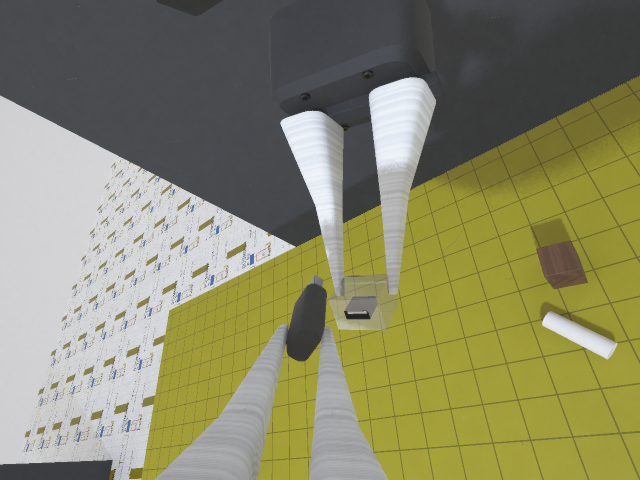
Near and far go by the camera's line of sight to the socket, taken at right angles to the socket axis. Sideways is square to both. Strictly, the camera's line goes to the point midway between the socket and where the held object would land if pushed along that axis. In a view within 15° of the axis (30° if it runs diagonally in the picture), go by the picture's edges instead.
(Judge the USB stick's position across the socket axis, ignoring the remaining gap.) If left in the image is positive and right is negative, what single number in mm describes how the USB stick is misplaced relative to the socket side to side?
+24.1 mm

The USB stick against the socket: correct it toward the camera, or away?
away

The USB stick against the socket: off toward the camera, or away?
toward the camera

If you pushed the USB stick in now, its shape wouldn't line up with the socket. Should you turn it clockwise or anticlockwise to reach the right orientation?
Turn it clockwise.

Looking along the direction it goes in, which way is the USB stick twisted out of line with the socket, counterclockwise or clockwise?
It's twisted 41.5° counterclockwise out of line.

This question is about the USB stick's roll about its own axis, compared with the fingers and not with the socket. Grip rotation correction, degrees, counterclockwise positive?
+30.3°

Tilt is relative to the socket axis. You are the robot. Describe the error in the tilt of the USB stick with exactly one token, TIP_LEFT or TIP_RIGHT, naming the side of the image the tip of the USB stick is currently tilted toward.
TIP_LEFT

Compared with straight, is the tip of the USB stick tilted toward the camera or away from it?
The tip is tilted 17.2° away from the camera.

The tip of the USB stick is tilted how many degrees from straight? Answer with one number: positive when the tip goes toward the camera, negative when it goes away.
-17.2°

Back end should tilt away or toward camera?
away
